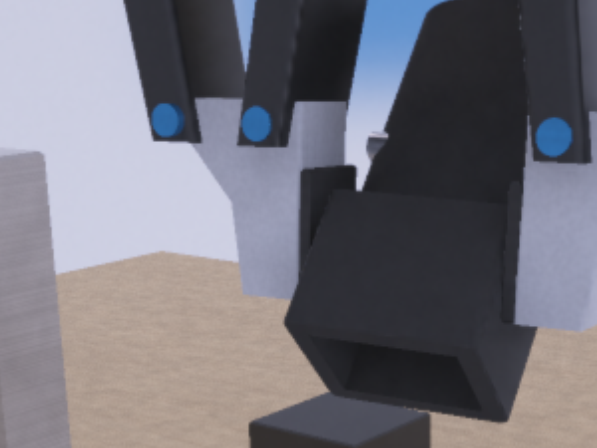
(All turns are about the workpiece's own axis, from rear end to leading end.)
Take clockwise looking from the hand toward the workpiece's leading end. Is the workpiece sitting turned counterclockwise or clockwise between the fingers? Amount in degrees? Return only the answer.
counterclockwise, 2.4 degrees
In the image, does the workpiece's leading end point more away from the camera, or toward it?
toward
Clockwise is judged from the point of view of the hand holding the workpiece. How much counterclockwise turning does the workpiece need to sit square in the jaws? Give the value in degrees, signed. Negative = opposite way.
-2.4
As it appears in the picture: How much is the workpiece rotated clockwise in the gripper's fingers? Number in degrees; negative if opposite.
+2.4
